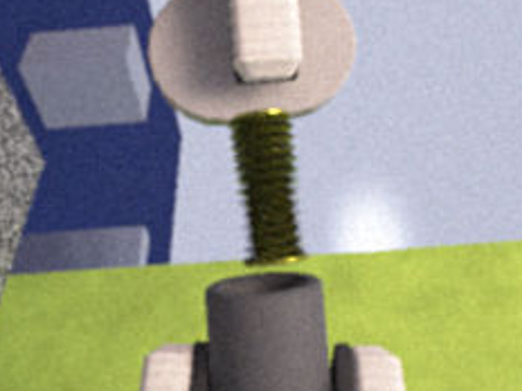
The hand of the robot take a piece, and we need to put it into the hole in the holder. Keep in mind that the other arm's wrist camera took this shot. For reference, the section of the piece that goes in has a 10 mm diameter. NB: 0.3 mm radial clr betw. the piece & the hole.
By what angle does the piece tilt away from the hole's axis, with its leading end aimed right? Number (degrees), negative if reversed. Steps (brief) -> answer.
Leading end at [276, 262]
20 mm back along its center line: [260, 124]
If it were straight, that would be at [265, 122]
The difference has a component of 5.1 px left
At about 6.84 px/mm, that's 5.1 / 6.84 = 0.7 mm
Its tail end leans asin(0.7 / 20) = 2° that way, so its leading end points right
Answer: +2
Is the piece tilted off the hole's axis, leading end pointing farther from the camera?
no
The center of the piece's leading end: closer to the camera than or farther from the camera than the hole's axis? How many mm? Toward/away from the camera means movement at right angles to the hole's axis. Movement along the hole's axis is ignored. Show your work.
Leading end at [276, 262], hole at [263, 282]
Gap along the axis ≈ 1.9 mm
Pushed straight in, it lands at [278, 276]
Its miss has a component of 5.3 px farther from the camera
Scale that way ≈ 1.42 px/mm
Offset = 5.3 / 1.42 = 3.7 mm
Answer: 3.7 mm farther
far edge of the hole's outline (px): [263, 275]
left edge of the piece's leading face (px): [243, 266]
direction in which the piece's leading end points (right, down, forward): [0.12, 0.98, -0.19]
